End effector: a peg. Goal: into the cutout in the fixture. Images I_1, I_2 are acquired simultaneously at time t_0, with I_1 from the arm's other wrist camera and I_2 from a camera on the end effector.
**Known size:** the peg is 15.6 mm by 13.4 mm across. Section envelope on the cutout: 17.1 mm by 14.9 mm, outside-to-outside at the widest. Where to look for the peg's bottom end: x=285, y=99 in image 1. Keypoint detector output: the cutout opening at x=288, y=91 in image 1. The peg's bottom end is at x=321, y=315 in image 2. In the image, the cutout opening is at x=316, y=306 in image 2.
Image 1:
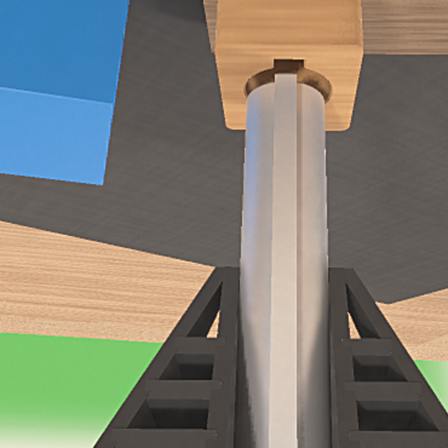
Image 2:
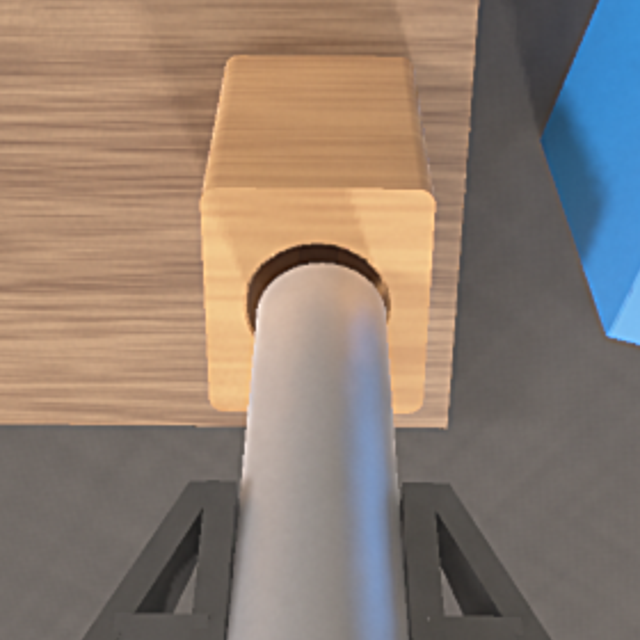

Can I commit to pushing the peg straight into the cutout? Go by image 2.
Yes. It's lined up and straight, so push it straight in.
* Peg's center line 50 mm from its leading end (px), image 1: x=283, y=406
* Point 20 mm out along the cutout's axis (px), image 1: x=287, y=197
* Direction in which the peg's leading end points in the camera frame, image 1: [0.01, -0.89, 0.45]
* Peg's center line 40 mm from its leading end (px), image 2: x=318, y=599
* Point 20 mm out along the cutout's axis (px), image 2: x=315, y=424
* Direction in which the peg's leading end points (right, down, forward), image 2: [0.01, -0.51, 0.86]
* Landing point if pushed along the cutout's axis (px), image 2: x=321, y=307
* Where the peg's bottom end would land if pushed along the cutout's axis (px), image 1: x=285, y=91
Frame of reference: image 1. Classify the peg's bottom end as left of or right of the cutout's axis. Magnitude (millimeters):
Left, 0.5 mm
